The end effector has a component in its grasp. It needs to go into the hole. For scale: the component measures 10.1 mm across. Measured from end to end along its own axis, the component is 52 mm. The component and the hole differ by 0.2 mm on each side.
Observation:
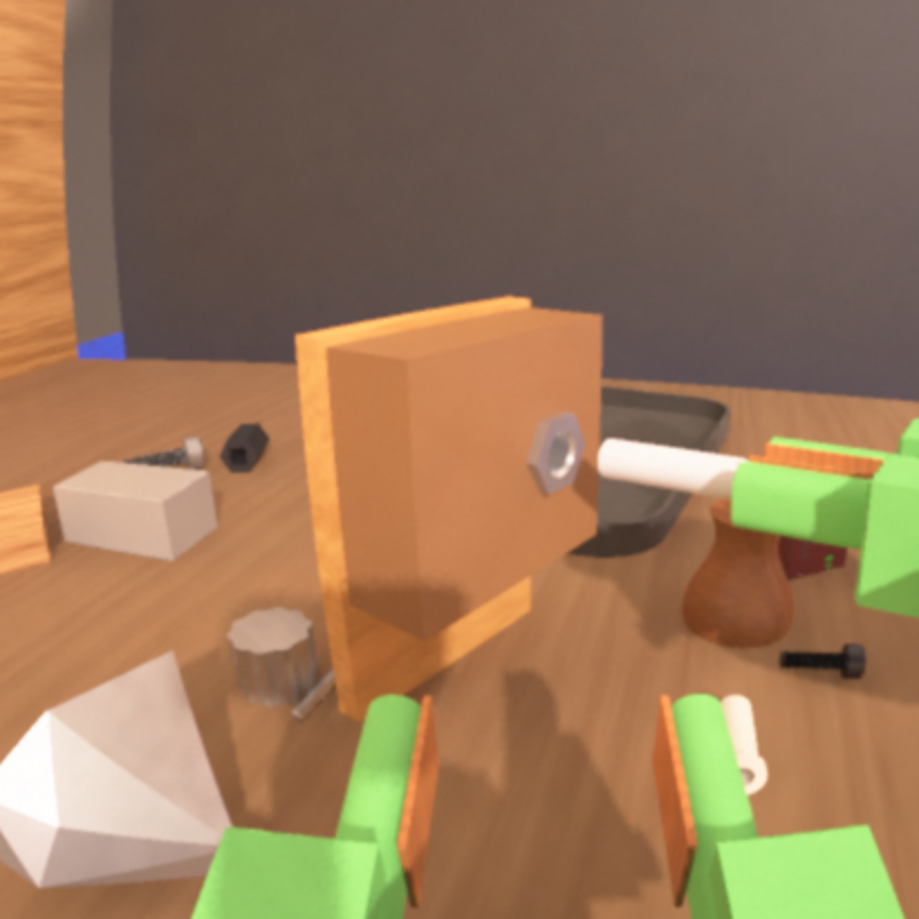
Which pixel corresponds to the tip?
(608, 458)
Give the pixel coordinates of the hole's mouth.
(562, 453)
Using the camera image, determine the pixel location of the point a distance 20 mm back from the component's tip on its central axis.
(676, 469)
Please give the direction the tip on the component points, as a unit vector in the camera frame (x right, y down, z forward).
[-0.80, -0.13, 0.58]
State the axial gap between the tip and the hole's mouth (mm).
14.0
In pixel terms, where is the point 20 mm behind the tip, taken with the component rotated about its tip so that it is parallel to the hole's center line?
(676, 473)
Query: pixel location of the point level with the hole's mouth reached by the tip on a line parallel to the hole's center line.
(564, 448)
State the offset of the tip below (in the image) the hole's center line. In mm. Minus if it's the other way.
-1.6
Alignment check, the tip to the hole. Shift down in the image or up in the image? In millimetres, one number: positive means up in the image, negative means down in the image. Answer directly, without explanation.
-1.6
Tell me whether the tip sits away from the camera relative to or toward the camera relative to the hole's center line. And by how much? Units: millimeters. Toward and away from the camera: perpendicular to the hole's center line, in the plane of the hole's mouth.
0.3 mm away
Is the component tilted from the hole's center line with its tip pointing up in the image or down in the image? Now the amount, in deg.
3° down
